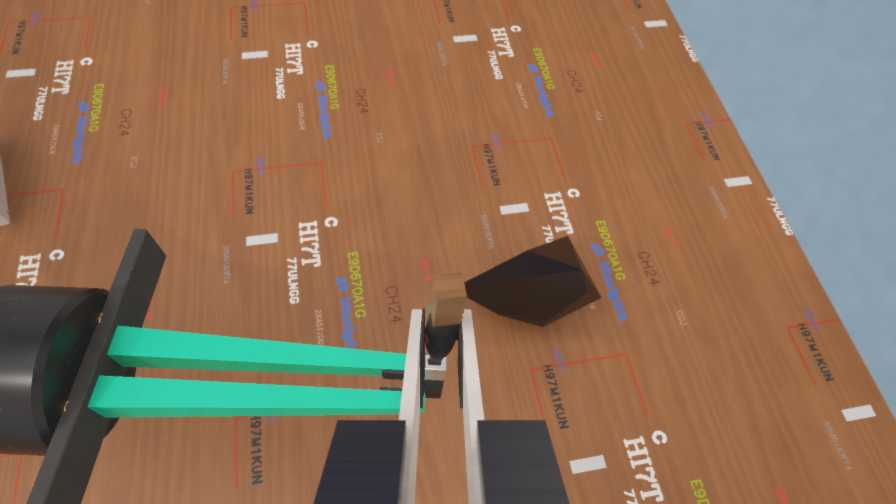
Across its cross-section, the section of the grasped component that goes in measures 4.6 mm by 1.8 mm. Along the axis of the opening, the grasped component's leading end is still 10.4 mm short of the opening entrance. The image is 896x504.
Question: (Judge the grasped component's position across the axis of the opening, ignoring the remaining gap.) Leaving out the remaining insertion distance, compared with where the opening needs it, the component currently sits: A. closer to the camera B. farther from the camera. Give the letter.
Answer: A
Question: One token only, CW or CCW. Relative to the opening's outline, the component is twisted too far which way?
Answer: CCW
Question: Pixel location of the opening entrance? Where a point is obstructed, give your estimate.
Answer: (434, 361)
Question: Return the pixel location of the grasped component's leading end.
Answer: (436, 358)
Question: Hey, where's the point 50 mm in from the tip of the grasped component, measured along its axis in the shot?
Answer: (450, 286)
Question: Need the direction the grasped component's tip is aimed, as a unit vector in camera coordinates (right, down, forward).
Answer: [-0.08, 0.53, 0.85]
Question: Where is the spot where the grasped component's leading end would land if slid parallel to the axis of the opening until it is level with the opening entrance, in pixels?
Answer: (434, 370)
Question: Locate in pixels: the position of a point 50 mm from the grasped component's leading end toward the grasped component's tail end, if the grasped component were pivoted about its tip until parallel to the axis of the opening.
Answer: (447, 286)
